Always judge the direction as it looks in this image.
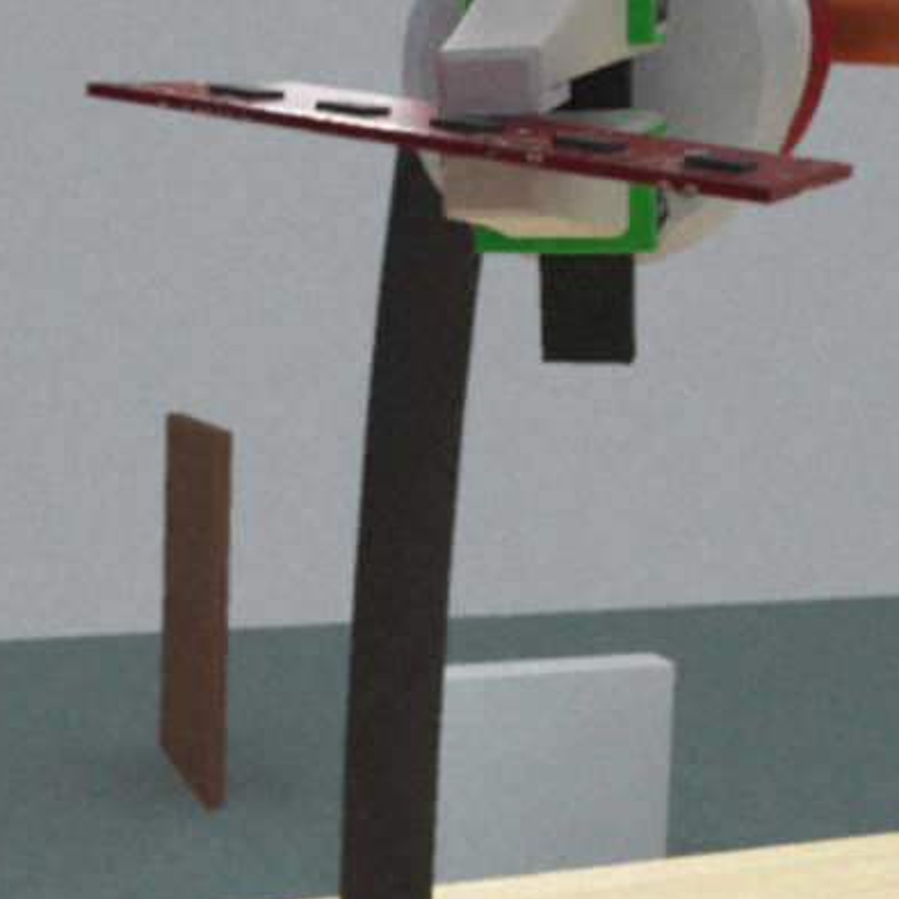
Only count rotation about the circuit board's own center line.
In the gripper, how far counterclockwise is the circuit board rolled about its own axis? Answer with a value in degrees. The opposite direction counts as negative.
-9

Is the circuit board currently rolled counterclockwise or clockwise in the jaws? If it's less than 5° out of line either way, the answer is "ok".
clockwise
